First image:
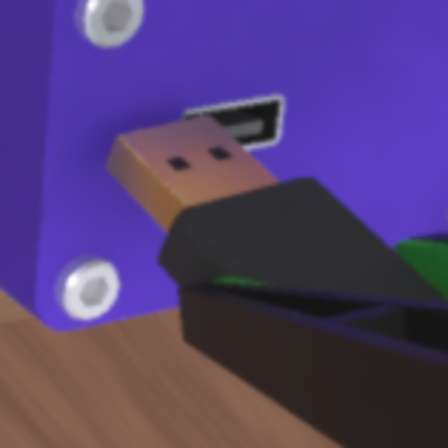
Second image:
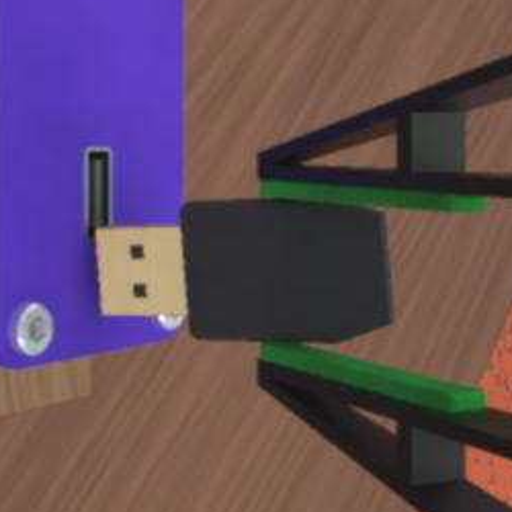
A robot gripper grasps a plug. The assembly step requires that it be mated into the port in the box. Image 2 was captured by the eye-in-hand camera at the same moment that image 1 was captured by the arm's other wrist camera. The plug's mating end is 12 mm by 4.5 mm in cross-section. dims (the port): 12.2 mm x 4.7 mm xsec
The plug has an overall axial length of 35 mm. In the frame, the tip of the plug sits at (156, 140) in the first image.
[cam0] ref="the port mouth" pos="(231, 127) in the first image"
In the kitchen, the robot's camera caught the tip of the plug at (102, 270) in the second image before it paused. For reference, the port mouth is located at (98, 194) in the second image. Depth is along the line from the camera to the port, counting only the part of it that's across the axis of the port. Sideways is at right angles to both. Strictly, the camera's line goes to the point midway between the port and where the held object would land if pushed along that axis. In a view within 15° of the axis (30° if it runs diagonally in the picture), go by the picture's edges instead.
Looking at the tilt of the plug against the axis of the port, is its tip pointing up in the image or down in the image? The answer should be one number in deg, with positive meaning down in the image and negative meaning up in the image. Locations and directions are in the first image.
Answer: -14

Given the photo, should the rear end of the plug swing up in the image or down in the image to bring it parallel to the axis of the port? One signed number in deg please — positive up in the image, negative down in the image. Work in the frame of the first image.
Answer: +14

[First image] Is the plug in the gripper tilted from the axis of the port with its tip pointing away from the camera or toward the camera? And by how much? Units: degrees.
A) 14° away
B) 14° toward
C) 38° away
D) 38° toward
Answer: B

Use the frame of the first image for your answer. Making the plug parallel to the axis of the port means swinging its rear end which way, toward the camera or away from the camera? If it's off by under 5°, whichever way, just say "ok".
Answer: toward

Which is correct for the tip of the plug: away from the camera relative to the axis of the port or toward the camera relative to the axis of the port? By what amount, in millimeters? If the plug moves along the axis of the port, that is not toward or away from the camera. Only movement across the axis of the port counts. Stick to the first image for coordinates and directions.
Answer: toward, 9.4 mm
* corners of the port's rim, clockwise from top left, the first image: (184, 114), (280, 98), (275, 140), (180, 157)
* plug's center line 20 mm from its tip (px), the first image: (291, 274)
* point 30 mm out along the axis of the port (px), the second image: (303, 207)
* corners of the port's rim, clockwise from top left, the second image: (87, 150), (109, 150), (109, 236), (87, 238)
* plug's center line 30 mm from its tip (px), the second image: (338, 268)
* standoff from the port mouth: 1.3 mm
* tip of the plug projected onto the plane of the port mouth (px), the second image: (95, 269)
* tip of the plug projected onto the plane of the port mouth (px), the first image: (148, 135)

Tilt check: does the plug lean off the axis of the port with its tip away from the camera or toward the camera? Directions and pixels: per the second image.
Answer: toward

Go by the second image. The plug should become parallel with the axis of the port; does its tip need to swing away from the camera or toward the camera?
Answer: away
